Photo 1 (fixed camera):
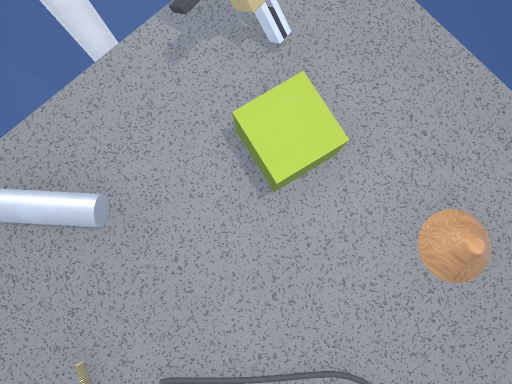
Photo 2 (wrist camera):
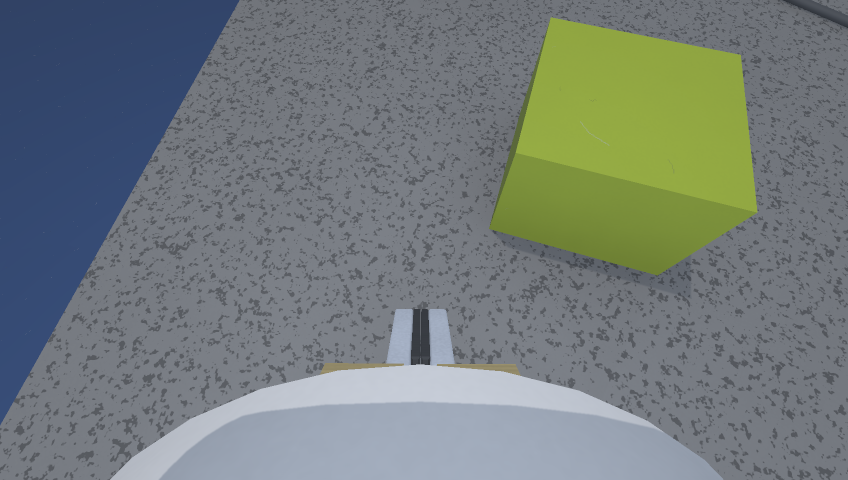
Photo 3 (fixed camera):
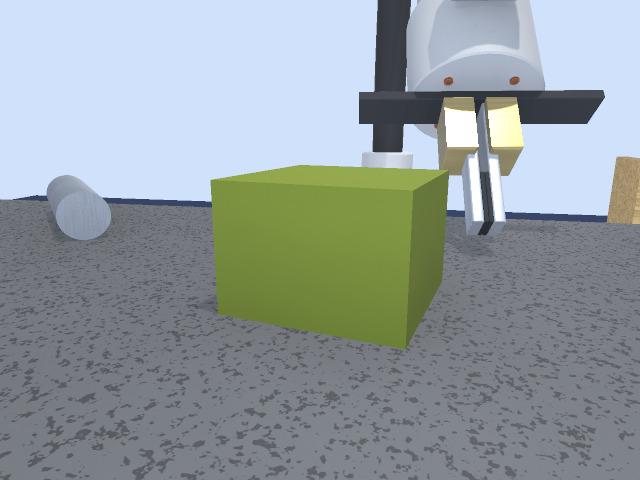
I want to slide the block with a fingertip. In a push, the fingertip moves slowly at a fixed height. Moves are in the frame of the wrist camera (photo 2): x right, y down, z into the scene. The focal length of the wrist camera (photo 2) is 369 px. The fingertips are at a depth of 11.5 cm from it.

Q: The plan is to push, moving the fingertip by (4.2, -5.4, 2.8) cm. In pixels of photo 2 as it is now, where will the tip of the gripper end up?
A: (530, 173)

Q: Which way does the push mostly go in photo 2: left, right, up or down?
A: up

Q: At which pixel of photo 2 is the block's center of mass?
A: (605, 148)

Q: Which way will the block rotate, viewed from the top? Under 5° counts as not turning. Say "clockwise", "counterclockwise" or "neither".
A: clockwise
